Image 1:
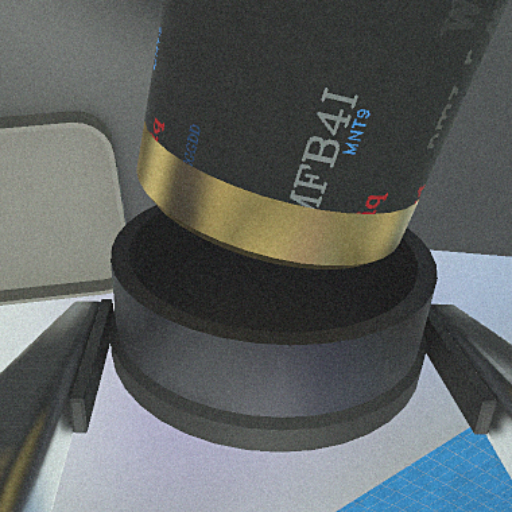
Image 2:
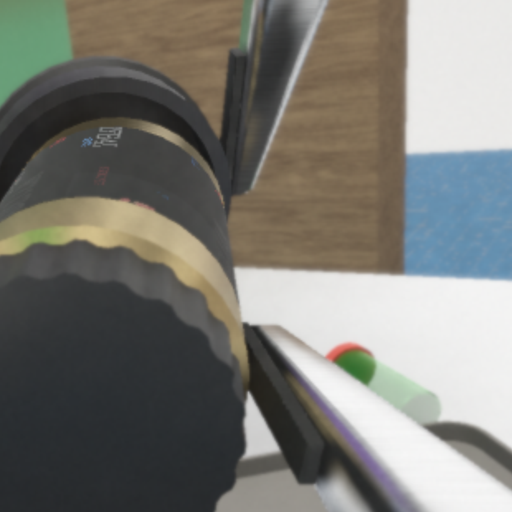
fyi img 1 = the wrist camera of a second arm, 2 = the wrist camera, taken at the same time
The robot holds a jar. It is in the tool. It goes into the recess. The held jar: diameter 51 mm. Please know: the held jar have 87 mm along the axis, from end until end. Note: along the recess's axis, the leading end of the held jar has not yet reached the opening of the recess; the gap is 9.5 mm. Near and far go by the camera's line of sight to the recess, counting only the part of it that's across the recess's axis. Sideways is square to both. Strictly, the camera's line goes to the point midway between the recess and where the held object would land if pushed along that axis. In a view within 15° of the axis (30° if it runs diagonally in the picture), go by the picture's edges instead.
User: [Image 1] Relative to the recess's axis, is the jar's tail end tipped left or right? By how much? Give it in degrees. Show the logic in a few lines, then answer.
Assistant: Leading end at (267, 203)
30 mm back along its center line: (317, 36)
If it were straight, that would be at (280, 31)
The difference has a component of 37.6 px right
At about 6.16 px/mm, that's 37.6 / 6.16 = 6.1 mm
Its tail end leans asin(6.1 / 30) = 12° that way, so its leading end points left
So: Right, 12°
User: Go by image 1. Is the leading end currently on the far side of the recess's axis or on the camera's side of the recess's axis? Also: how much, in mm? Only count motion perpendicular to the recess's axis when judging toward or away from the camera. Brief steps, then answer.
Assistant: Image 1: leading end at (267, 203), recess at (271, 249)
Image 2: leading end at (114, 224), recess at (104, 209)
Let g be the gap along the axis, d the offset away from image 1's camera, and s the offset to the right in image 1
s ≈ -1.5 mm
In image 1 it looks 8.6 mm out along the axis: 0.88 g + 0.47 d = 8.6
In image 2 it looks 4.2 mm out along the axis: 0.34 g + 0.84 d - 0.42 s = 4.2
Solving: g = 9.6 mm, d = 0.4 mm
So: Far side, 0.4 mm
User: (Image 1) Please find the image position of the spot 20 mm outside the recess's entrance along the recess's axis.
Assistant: (280, 150)
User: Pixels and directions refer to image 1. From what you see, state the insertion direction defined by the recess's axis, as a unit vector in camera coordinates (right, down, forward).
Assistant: [-0.02, 0.82, 0.57]
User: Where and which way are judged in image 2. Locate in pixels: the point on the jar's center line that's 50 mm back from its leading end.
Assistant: (93, 316)
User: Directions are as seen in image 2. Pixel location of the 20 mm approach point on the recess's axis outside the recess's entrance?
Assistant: (114, 237)
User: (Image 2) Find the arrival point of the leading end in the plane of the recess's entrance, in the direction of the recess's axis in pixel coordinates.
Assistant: (109, 211)
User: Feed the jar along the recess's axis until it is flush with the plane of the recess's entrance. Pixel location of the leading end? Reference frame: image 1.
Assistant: (264, 247)
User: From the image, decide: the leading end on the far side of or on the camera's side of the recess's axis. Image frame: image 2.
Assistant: Far side
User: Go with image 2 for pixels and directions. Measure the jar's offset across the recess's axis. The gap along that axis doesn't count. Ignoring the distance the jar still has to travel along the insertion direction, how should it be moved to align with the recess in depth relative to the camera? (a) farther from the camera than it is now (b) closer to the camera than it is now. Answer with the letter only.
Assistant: b
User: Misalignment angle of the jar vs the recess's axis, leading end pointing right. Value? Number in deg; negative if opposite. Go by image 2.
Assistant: 11
